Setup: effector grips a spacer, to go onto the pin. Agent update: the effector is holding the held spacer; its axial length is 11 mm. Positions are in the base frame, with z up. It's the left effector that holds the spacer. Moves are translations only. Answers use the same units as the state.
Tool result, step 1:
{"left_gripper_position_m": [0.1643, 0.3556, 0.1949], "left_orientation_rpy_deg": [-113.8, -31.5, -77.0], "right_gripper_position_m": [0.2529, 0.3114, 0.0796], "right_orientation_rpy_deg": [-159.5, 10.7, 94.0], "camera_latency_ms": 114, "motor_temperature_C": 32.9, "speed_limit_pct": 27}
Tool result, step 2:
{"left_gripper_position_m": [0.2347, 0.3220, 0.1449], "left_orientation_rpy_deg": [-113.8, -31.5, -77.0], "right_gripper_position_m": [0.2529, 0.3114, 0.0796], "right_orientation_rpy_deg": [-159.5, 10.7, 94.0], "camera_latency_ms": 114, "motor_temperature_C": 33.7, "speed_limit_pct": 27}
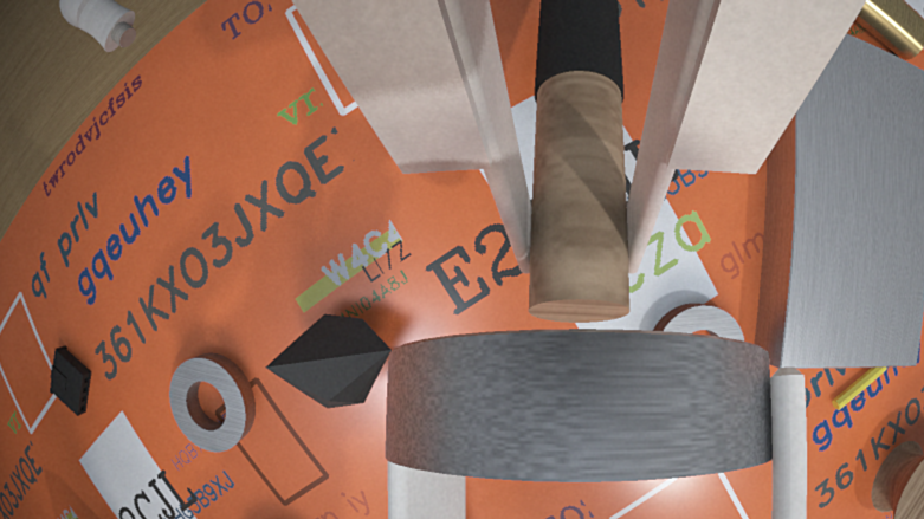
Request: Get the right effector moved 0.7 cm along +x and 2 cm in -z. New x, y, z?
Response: [0.2599, 0.3114, 0.0596]
